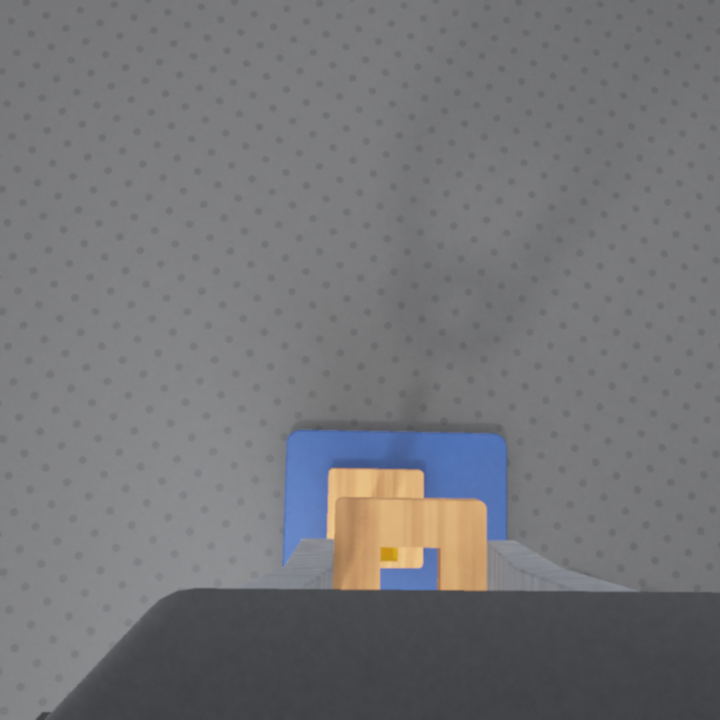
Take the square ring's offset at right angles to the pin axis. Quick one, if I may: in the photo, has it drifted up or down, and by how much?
Up, 1 mm
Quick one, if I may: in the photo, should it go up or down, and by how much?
Down, 1 mm
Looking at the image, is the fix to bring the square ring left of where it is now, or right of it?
The fix is to bring it left.
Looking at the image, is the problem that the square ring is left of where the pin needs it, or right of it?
It's right of it.
